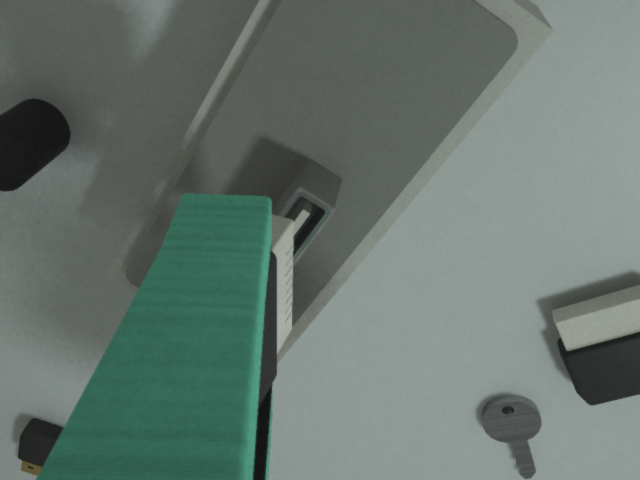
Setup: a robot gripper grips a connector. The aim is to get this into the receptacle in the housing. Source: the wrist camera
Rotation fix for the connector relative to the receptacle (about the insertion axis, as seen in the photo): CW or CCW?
CW

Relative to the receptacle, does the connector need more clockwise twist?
Yes.

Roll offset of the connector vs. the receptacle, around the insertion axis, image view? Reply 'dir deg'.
ccw 28

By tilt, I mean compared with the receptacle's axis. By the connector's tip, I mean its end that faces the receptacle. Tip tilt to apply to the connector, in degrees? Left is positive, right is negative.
+10°

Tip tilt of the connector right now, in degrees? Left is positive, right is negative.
-10°

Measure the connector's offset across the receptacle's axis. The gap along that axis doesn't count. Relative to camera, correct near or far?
Far

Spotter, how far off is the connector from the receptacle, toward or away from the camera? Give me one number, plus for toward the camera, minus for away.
+8.2 mm

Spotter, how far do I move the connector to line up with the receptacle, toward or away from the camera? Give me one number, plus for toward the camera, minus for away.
-8.2 mm

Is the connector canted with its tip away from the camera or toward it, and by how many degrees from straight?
Tip toward the camera, 9°

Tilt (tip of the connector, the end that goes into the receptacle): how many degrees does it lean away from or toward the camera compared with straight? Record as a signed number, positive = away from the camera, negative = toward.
-9°

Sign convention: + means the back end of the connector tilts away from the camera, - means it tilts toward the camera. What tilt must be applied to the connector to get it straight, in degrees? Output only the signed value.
-9

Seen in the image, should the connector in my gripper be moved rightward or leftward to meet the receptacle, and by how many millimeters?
Leftward, 1.5 mm

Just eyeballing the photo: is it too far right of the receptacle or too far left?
It's too far right.
